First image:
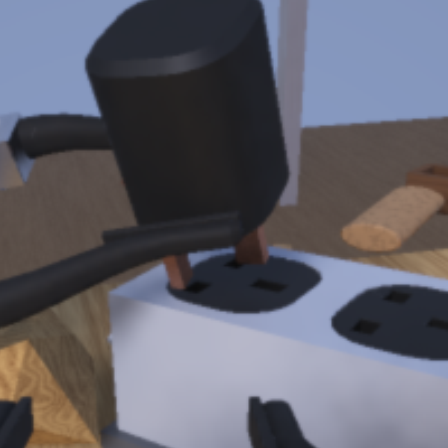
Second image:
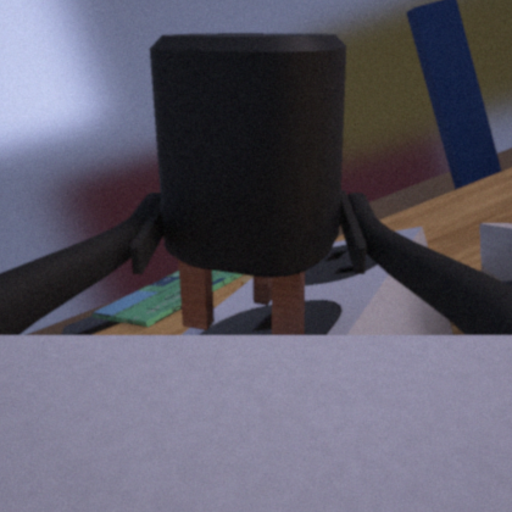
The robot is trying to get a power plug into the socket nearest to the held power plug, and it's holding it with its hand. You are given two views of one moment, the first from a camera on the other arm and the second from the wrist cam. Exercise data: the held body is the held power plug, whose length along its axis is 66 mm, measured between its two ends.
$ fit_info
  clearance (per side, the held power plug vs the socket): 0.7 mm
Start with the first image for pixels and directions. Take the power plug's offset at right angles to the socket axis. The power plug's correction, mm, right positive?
5 mm

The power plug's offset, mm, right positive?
-5 mm

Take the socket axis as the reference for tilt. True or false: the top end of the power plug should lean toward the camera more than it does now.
False

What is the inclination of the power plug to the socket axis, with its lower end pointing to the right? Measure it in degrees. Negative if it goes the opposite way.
+11

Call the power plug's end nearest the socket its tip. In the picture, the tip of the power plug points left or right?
right

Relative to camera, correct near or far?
Far

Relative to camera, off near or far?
Near

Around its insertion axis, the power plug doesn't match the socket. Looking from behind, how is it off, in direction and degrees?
Counter-clockwise by 9°

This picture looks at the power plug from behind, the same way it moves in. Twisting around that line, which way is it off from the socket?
Counterclockwise.
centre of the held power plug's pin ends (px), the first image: (228, 259)
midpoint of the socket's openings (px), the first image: (244, 280)
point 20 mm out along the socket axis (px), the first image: (246, 211)
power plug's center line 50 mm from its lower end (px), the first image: (186, 89)
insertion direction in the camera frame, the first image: [0.03, 0.86, 0.51]
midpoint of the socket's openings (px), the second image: (255, 335)
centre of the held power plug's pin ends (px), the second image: (256, 312)
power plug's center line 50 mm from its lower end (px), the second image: (252, 109)
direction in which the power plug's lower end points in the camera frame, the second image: [0.00, 0.95, 0.31]
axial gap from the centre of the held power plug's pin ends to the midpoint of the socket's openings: 7 mm
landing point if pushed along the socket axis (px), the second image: (265, 339)
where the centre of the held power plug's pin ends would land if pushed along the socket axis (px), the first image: (228, 283)
